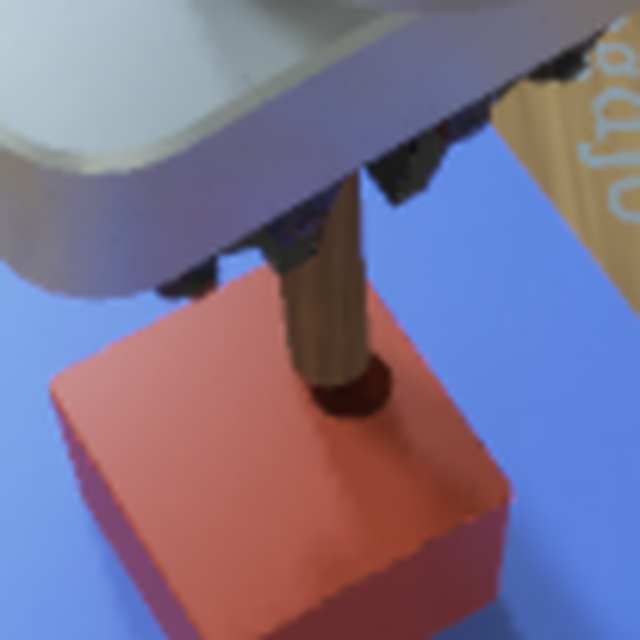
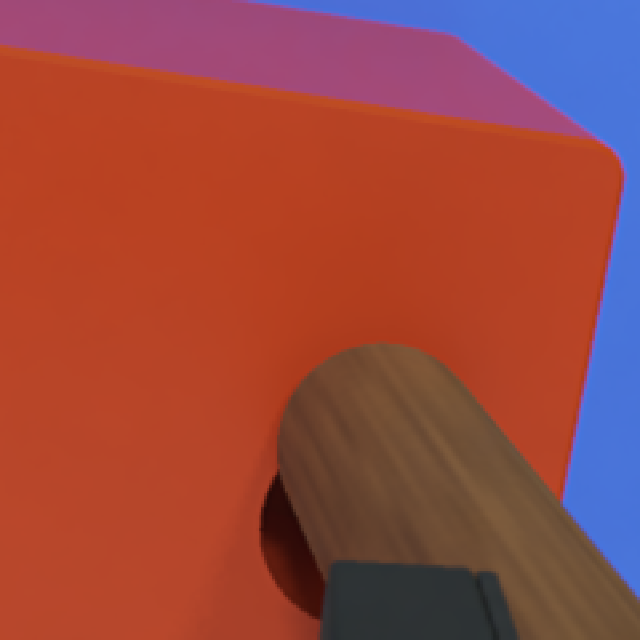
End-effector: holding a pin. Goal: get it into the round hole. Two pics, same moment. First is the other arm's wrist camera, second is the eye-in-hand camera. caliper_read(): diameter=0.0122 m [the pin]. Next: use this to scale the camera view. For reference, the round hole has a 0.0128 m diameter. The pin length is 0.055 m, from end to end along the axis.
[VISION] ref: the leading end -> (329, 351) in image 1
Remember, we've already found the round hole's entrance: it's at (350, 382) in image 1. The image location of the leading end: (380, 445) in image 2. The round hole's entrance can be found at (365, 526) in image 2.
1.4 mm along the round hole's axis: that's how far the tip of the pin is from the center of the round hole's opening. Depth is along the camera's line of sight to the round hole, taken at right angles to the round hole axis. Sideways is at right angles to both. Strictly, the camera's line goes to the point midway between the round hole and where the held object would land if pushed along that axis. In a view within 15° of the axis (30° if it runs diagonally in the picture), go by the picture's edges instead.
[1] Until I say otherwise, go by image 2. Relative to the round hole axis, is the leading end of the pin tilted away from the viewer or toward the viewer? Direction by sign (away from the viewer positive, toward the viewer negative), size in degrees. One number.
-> 2.3
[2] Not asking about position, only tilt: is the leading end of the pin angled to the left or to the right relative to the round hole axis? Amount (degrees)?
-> Left, 1.5°
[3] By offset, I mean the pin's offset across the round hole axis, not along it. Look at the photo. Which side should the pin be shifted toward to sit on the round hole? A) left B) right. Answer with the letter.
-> A
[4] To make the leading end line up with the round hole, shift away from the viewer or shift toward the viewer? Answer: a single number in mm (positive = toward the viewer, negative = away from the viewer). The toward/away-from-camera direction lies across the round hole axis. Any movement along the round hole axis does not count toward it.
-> -5
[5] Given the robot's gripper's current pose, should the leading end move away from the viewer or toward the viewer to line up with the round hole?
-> Away
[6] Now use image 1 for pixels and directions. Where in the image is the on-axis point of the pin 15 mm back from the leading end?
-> (324, 297)
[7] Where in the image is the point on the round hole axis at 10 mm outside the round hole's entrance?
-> (349, 350)
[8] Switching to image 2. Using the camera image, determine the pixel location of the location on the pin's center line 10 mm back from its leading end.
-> (416, 505)
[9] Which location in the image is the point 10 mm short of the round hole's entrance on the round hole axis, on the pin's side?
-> (398, 601)
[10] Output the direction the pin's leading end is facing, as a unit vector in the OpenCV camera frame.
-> [-0.06, -0.05, 1.00]
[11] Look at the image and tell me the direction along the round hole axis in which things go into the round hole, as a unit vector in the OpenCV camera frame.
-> [-0.05, -0.10, 0.99]
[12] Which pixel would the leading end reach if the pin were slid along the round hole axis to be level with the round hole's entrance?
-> (375, 436)
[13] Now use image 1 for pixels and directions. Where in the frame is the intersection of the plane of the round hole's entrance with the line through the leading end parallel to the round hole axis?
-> (329, 356)
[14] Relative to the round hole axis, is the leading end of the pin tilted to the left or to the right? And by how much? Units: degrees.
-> Right, 1.4°
